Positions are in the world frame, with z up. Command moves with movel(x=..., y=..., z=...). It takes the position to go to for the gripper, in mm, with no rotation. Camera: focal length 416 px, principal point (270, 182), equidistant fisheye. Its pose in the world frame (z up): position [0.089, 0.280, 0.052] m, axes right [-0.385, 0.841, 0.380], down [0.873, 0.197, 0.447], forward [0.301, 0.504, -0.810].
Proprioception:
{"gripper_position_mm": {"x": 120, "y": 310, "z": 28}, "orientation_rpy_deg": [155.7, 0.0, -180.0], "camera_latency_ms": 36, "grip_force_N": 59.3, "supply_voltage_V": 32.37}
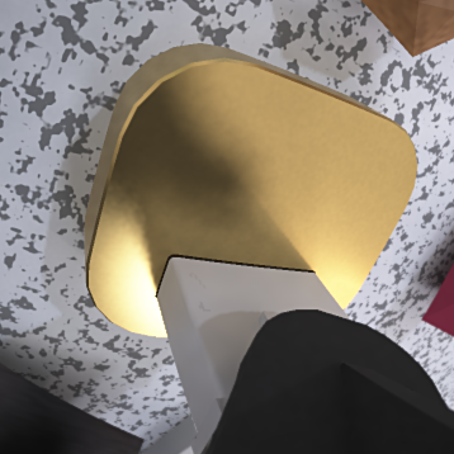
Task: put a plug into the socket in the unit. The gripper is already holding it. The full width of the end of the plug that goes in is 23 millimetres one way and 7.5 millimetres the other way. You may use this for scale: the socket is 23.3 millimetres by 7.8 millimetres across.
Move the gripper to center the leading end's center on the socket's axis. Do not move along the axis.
movel(x=120, y=310, z=28)
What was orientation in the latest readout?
[155.7, 0.0, -180.0]
